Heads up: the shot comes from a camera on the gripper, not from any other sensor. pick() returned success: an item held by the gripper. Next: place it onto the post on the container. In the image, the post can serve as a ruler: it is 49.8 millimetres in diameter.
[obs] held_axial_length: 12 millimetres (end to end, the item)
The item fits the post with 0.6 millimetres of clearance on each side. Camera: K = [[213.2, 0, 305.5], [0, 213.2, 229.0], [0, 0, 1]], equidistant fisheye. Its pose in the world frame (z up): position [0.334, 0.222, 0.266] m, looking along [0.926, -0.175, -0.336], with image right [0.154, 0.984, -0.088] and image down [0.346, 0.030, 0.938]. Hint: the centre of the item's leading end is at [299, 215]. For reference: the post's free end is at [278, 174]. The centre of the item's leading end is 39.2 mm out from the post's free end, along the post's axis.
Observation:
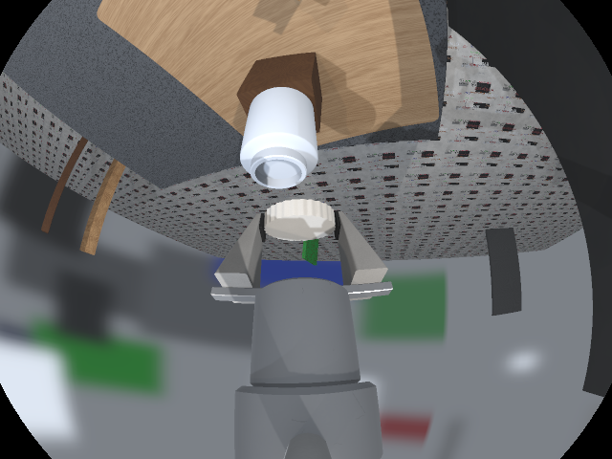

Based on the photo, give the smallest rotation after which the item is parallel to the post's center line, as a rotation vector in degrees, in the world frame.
[0, 0, 0]

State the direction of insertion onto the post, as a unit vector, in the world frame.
[0.00, -0.13, -0.99]

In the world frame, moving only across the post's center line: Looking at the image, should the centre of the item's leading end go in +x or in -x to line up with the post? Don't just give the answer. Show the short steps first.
Move right ≈ -17.5 mm, along [0.23, 0.97, -0.12]
Move away from the camera ≈ -1.2 mm, along [0.97, -0.22, 0.03]
x: -17.5 × 0.23 + -1.2 × 0.97 = -5.2 mm
Answer: -x

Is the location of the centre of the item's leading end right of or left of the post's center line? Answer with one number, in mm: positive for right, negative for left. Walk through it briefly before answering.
Leading end at [299, 215], post at [278, 174]
Gap along the axis ≈ 39.2 mm
Pushed straight on, it lands at [298, 175]
Its miss has a component of 20.2 px right
Scale that way ≈ 1.15 px/mm
Offset = 20.2 / 1.15 = 17.6 mm
Answer: 17.6

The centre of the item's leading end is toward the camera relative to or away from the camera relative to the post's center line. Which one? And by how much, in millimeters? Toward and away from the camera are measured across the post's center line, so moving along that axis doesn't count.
Away, 1.2 mm

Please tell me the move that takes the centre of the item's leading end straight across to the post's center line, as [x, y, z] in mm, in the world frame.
[-5.1, -16.6, 2.1]
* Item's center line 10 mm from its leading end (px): [299, 227]
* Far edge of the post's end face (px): [279, 188]
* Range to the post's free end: 18.7 cm
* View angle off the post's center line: 54 degrees
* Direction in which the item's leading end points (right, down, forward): [-0.04, -0.93, 0.36]
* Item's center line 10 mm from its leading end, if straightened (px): [299, 227]
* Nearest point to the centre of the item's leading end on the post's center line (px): [277, 215]
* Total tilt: 0 degrees
